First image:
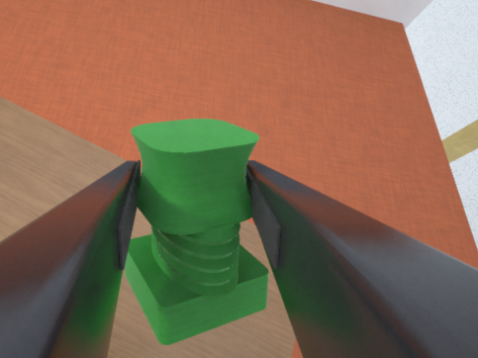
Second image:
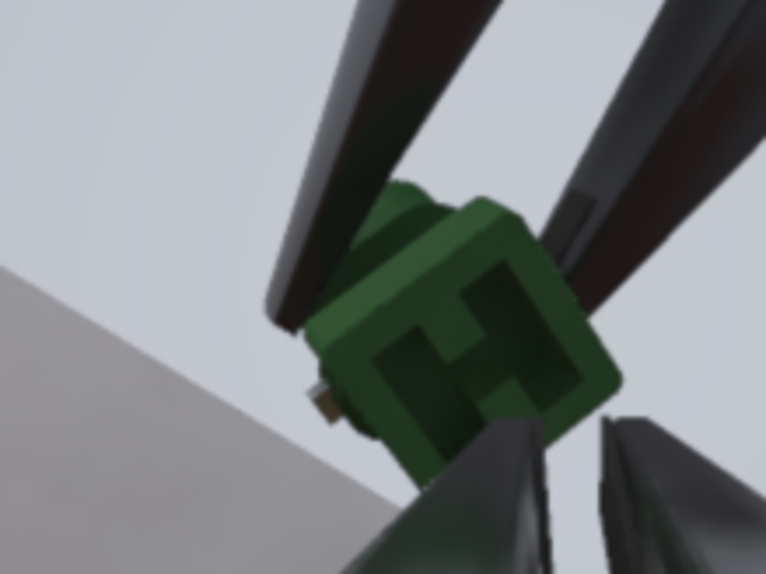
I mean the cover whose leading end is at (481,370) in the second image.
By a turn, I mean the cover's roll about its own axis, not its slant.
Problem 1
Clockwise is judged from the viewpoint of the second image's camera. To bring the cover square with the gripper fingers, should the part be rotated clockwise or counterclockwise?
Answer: counterclockwise
